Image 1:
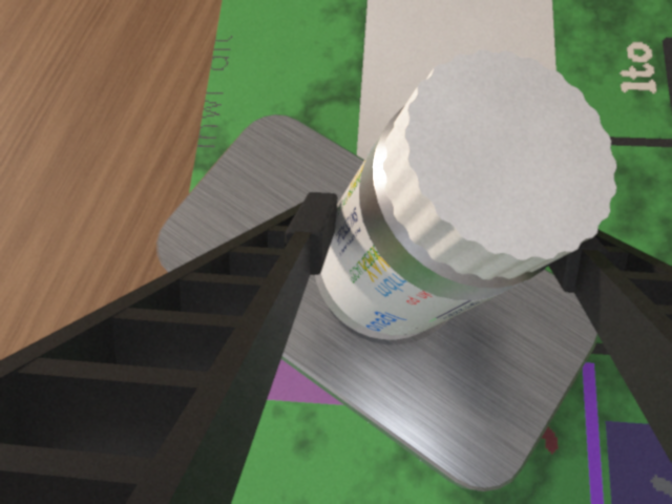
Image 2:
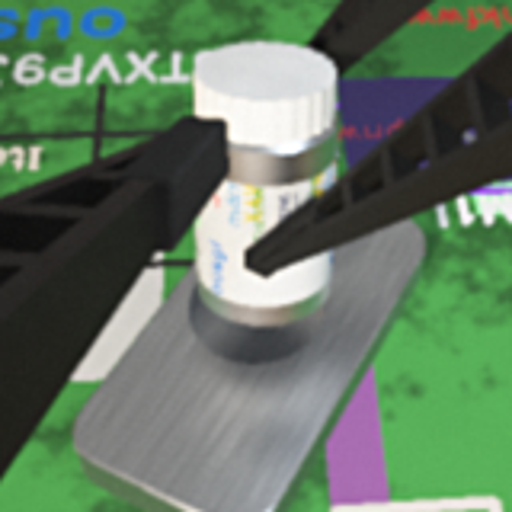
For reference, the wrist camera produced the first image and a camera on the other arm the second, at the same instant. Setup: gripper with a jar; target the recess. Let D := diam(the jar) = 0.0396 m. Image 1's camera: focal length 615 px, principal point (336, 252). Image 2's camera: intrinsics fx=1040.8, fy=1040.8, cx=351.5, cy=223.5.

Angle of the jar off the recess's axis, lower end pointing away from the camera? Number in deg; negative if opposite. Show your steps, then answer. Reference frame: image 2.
If it were straight, the jar would be seen about 37° from end-on
It's seen about 53° from end-on
Its upper end leans 53 - 37 = 16° farther from the camera, so its lower end points closer to the camera
Final answer: -16

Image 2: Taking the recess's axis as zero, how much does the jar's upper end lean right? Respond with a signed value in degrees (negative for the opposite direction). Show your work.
Lower end at (264, 289)
50 mm back along its center line: (265, 143)
If it were straight, that would be at (262, 176)
The difference has a component of 3.9 px right
At about 3.71 px/mm, that's 3.9 / 3.71 = 1.1 mm
Its upper end leans asin(1.1 / 50) = 1° that way, so its lower end points left
Final answer: +1

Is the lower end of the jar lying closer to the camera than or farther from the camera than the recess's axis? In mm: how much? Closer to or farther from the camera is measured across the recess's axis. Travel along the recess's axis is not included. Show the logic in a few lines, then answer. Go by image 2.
Image 2: lower end at (264, 289), recess at (256, 307)
Image 1: lower end at (383, 268), recess at (391, 273)
Let g be the gap along the axis, d the offset away from image 2's camera, and s the offset to the right in image 2
s ≈ 2.7 mm
In image 2 it looks 5.4 mm out along the axis: 0.58 g + 0.81 d - 0.01 s = 5.4
In image 1 it looks -2.2 mm across the axis (right is positive): 1.0 d + 0.02 s = -2.2
Solving: g = 12.5 mm, d = -2.3 mm
Final answer: 2.3 mm closer
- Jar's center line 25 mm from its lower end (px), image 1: (415, 239)
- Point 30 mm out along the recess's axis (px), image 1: (394, 235)
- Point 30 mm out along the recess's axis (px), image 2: (254, 246)
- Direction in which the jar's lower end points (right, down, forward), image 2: [-0.05, 0.84, 0.55]
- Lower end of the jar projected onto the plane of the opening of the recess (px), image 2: (264, 312)
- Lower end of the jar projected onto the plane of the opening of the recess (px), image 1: (383, 281)
